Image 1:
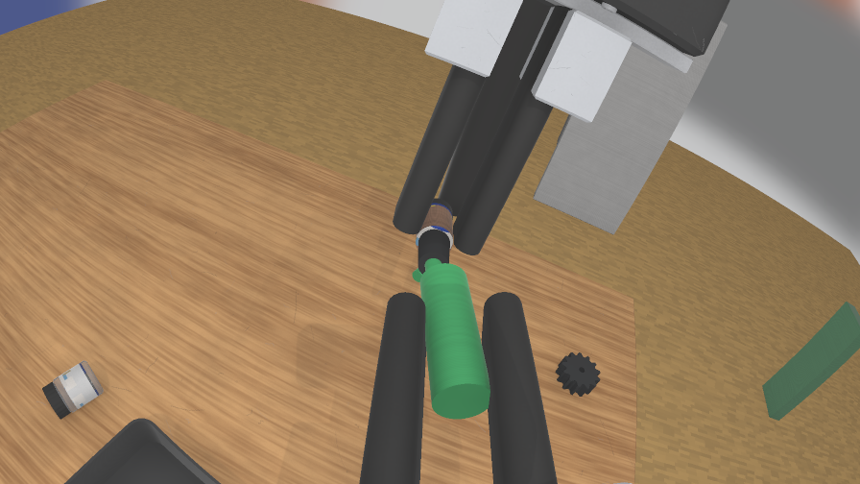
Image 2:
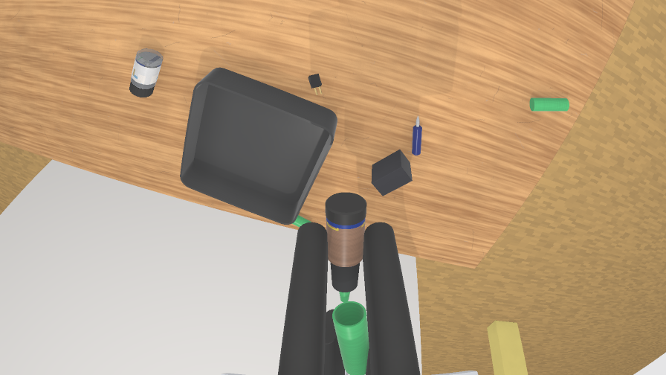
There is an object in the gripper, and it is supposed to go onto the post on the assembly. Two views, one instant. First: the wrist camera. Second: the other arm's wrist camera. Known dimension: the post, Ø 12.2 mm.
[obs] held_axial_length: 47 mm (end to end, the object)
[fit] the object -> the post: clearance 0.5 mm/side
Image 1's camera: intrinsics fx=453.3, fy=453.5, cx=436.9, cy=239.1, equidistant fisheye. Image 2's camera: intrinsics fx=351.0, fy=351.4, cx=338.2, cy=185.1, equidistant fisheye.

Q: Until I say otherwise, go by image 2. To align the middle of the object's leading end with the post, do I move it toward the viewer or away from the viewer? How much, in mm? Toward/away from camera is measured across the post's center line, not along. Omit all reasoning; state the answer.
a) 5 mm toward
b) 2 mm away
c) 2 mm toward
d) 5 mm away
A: d

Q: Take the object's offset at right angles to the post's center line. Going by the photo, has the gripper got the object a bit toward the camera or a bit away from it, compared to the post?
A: A bit toward the camera, 5 mm.

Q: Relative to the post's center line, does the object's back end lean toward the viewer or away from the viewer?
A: Away

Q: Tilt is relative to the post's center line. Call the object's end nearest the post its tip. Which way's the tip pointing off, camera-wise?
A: Toward the camera.

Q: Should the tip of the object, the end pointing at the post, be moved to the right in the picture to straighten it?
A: Yes

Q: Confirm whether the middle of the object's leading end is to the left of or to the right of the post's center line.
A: Right

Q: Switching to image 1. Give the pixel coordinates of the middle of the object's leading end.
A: [443, 281]

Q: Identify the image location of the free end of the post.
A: [432, 282]

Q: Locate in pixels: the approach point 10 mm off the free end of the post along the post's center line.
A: [431, 300]

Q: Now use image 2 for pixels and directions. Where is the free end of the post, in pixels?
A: [344, 299]

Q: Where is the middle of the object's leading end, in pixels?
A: [349, 313]

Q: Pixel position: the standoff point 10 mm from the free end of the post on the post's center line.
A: [344, 313]

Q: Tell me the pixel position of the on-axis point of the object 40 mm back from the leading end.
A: [356, 358]

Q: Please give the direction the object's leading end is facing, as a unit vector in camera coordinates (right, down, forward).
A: [-0.12, -0.85, -0.52]

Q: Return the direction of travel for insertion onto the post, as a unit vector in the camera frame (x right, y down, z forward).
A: [0.00, -0.87, -0.49]

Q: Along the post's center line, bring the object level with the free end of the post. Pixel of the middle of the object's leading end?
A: [349, 307]

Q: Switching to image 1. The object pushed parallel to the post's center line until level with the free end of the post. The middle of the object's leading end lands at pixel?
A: [443, 273]

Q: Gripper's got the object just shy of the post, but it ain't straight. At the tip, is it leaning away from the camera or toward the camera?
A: Toward

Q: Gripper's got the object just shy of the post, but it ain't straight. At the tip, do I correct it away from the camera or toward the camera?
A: Away

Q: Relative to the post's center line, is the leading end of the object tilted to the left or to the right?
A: Left

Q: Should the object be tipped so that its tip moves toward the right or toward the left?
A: Its tip should move toward the right.
